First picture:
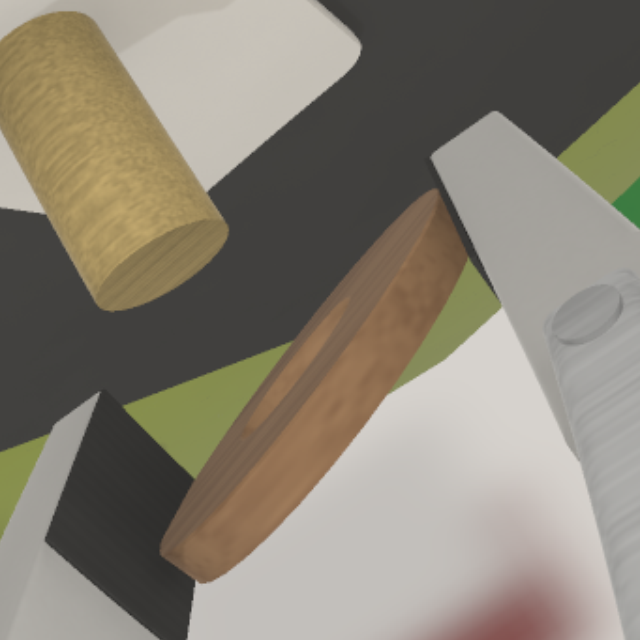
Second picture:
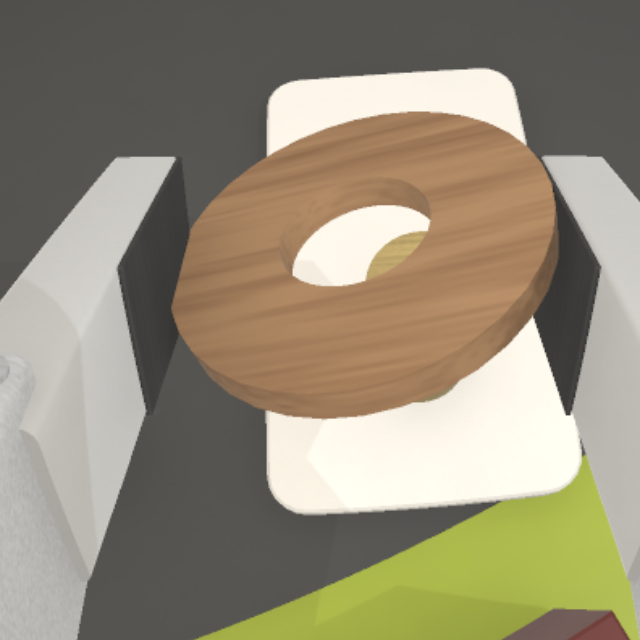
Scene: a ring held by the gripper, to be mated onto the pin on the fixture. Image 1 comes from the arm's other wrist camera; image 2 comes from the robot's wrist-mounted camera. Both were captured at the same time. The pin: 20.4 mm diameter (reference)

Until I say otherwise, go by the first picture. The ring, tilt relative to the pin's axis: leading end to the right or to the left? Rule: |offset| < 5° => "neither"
left
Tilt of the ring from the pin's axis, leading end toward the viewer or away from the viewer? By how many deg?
toward, 15°
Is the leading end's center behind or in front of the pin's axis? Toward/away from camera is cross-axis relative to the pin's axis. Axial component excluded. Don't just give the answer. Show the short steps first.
The first picture: leading end at (294, 368), pin at (163, 266)
The second picture: leading end at (364, 256), pin at (425, 284)
Let g be the gap along the axis, d the offset away from the first picture's camera, and s the offset to the right in the first picture
s ≈ 7.1 mm
In the first picture it looks 18.1 mm out along the axis: 0.94 g + 0.34 d - 0.01 s = 18.1
In the second picture it looks 3.1 mm out along the axis: 0.41 g + 0.89 d + 0.2 s = 3.1
Solving: g = 22.4 mm, d = -8.4 mm
=> in front
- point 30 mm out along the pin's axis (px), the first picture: (283, 459)
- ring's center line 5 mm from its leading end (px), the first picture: (328, 393)
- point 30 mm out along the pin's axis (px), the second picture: (434, 192)
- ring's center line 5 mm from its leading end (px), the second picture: (354, 229)
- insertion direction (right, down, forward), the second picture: [0.05, 0.51, 0.86]
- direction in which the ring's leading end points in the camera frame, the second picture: [0.29, 0.76, 0.59]
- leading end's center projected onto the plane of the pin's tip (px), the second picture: (369, 315)
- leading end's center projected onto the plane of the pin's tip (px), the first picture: (198, 217)
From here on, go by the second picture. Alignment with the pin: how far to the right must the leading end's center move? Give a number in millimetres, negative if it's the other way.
9.3
